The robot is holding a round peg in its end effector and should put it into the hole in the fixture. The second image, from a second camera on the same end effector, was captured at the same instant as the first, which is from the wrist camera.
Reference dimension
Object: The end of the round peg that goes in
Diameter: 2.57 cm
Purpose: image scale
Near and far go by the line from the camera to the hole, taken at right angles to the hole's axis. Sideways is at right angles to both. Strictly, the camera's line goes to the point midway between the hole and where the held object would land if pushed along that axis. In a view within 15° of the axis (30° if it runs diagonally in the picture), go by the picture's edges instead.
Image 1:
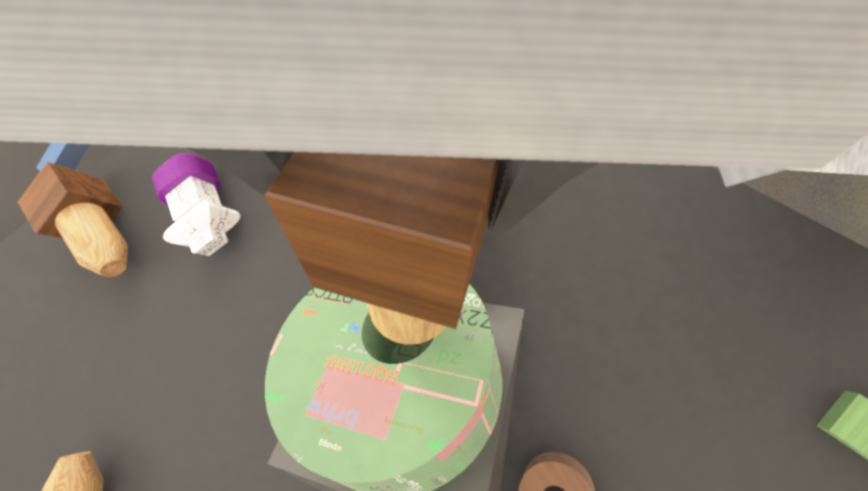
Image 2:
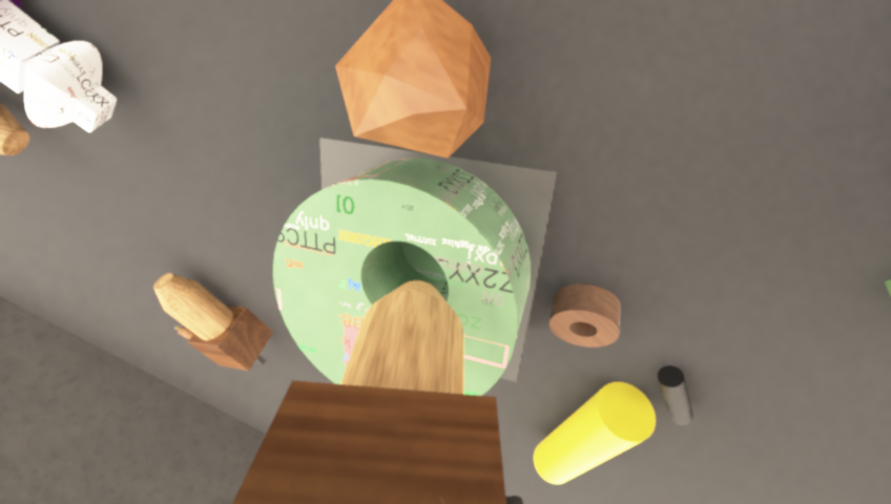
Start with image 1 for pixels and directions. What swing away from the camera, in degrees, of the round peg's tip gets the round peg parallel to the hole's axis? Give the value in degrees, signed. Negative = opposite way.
-13

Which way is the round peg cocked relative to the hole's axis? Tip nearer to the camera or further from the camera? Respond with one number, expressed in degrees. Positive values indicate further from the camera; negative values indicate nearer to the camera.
13

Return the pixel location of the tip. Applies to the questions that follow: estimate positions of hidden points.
(412, 321)

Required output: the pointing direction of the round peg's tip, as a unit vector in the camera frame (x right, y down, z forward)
[-0.02, 0.51, 0.86]

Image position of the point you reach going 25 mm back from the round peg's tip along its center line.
(410, 290)

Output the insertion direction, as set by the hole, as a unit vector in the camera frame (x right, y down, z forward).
[0.22, 0.61, 0.77]

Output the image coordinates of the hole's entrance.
(399, 326)

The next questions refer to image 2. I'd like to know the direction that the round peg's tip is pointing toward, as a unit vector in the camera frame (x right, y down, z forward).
[0.04, -0.46, 0.89]

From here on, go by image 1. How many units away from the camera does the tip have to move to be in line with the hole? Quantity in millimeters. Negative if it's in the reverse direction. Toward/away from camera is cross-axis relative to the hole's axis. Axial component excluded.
5.1

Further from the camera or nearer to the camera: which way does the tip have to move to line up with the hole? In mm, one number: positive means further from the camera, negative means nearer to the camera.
5.1

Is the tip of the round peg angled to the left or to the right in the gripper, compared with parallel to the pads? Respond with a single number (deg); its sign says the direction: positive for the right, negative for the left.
0

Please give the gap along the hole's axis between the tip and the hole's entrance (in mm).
6.5

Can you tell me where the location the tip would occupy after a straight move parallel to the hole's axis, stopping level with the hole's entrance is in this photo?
(416, 329)

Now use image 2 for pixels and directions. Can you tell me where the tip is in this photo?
(417, 300)

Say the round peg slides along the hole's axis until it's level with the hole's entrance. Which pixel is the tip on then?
(425, 290)

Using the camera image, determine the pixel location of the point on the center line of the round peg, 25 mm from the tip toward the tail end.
(408, 361)

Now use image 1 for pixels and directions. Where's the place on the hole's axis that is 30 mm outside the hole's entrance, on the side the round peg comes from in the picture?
(370, 280)

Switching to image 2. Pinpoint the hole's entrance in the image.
(403, 284)

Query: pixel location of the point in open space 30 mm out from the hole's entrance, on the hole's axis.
(355, 340)
